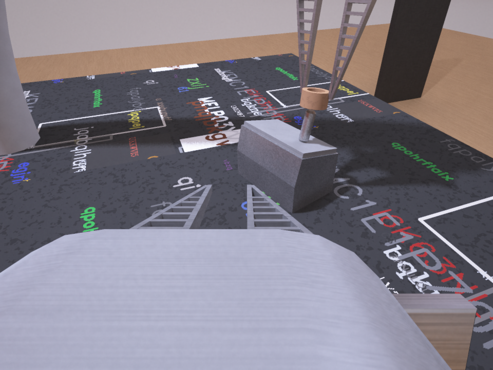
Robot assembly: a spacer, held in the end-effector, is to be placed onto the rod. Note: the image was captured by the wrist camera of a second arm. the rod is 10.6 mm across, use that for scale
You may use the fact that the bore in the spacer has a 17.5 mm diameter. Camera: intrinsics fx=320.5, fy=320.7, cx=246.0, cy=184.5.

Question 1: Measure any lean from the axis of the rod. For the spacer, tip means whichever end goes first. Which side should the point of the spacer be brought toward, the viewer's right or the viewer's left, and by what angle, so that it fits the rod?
The viewer's left, 5°
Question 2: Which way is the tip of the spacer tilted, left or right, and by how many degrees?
Right, 5 degrees
